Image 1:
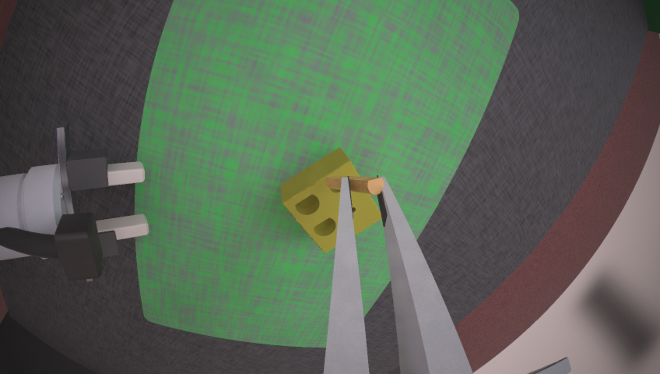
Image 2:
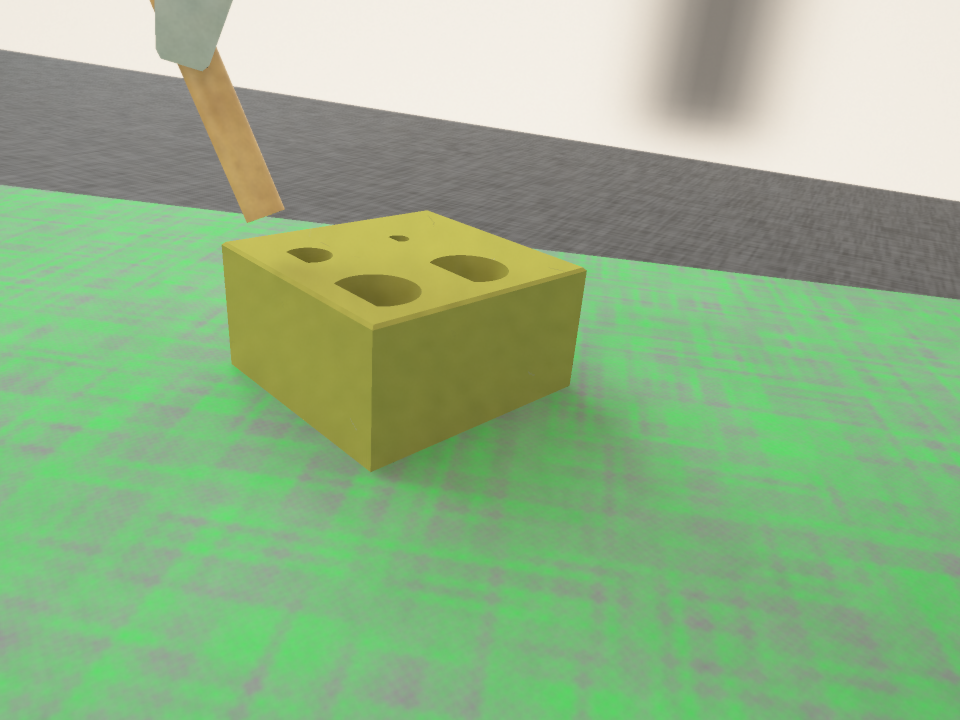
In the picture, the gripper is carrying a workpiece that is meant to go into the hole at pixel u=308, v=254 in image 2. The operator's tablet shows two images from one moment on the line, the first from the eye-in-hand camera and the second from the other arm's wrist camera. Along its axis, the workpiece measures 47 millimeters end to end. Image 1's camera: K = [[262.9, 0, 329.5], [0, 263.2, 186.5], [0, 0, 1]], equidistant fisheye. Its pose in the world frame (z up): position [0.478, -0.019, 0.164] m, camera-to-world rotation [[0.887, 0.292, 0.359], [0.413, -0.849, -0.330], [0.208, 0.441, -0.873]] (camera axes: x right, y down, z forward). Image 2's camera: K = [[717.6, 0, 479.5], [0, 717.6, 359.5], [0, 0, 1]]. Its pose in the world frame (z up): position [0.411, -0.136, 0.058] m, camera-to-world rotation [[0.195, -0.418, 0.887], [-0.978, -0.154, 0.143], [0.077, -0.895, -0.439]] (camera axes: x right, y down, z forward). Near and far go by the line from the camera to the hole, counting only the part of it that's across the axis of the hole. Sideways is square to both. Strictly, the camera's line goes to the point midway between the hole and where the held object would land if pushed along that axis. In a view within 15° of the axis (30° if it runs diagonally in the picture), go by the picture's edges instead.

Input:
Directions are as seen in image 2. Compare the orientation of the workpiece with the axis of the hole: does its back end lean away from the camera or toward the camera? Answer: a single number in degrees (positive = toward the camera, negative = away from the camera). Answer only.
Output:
-16

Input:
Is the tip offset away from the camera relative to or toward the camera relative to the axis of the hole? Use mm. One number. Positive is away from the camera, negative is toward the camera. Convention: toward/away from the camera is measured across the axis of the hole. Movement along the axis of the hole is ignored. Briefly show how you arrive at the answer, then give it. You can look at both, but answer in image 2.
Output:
Image 2: tip at [261, 217], hole at [308, 254]
Image 1: tip at [332, 180], hole at [336, 186]
Let g be the gap along the axis, d the offset away from image 2's camera, and s the offset to the right in image 2
s ≈ -8.9 mm
In image 2 it looks 7.1 mm out along the axis: 0.95 g + 0.31 d + 0.01 s = 7.1
In image 1 it looks -0.8 mm across the axis (right is positive): 0.91 d - 0.42 s = -0.8
Solving: g = 9.2 mm, d = -5.0 mm
Answer: -5.0

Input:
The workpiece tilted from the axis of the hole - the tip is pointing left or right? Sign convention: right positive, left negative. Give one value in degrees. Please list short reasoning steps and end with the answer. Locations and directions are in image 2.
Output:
Tip at [261, 217]
20 mm back along its center line: [217, 115]
If it were straight, that would be at [255, 109]
The difference has a component of 40.2 px left
At about 5.72 px/mm, that's 40.2 / 5.72 = 7.0 mm
Its back end leans asin(7.0 / 20) = 20° that way, so its tip points right
Answer: 20

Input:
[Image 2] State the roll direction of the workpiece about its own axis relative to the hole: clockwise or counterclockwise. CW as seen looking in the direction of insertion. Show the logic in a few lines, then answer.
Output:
Across its tip, its midline runs from [242, 224] to [279, 211]
Matched to the hole, that would run from [244, 223] to [278, 211]
So it's rolled about 27° clockwise
Answer: Clockwise
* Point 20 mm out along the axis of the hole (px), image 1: [344, 200]
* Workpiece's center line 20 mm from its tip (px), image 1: [348, 182]
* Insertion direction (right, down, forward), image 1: [-0.21, -0.44, 0.87]
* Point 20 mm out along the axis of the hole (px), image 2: [305, 157]
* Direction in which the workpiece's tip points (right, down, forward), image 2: [0.33, 0.90, 0.27]
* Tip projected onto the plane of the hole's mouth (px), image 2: [264, 263]
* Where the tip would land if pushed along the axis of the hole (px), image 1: [329, 175]

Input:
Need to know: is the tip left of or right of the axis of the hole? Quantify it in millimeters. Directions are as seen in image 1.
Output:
0.9 mm left

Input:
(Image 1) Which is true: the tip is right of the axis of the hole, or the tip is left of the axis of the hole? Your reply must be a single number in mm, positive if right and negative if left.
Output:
-0.9
